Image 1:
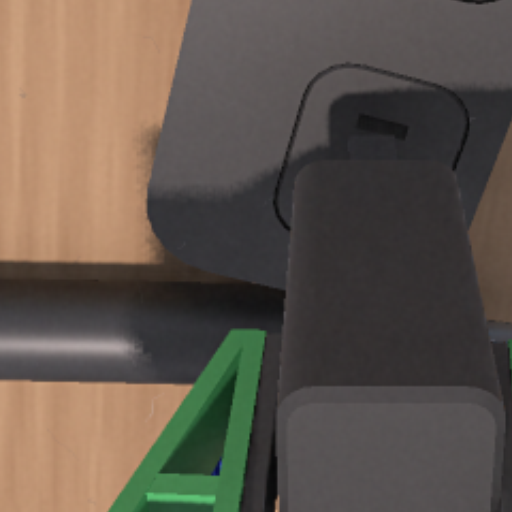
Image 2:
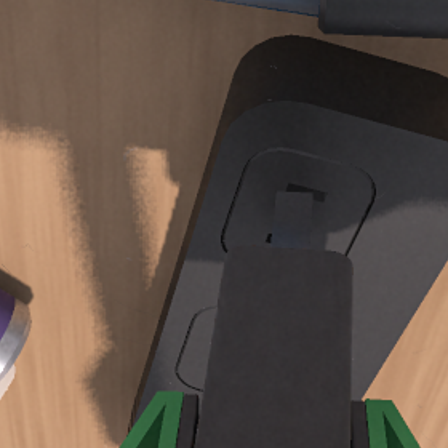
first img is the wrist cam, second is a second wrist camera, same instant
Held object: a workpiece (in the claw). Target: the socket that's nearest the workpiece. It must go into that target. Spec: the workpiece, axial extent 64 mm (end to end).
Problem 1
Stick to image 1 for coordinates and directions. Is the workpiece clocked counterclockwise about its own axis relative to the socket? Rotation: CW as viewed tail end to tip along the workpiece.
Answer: Yes
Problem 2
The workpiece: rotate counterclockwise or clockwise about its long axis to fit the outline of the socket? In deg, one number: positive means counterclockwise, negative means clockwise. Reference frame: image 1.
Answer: -16
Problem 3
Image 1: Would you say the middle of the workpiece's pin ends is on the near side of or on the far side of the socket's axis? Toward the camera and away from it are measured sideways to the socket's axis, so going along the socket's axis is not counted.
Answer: Far side
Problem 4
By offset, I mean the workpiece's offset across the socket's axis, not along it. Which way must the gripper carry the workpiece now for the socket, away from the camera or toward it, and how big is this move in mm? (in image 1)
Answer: Toward the camera, 1.3 mm.
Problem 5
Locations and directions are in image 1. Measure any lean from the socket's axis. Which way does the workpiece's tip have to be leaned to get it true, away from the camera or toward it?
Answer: Toward
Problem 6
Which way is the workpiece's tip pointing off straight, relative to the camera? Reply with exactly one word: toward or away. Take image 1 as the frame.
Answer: away
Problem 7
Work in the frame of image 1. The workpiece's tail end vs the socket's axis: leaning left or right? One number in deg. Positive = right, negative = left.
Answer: 1
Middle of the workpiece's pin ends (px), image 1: [371, 180]
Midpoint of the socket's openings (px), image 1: [369, 165]
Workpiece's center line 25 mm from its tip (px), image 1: [376, 275]
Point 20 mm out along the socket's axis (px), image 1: [370, 243]
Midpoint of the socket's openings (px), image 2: [295, 218]
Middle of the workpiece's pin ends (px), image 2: [293, 219]
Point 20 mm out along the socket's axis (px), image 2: [290, 299]
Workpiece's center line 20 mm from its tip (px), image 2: [286, 306]
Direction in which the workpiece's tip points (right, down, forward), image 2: [0.11, -0.71, 0.70]
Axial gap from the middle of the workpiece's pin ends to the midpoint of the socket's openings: 1.9 mm
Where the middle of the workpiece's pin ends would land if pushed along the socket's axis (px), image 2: [294, 212]
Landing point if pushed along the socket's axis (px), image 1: [371, 173]
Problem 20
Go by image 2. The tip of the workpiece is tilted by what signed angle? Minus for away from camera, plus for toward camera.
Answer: +3°
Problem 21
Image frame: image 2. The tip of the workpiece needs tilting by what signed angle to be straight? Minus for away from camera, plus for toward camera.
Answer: -3°
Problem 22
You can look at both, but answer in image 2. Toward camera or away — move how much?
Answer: 1.3 mm away from the camera.
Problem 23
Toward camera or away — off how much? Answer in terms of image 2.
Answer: 1.3 mm toward the camera.
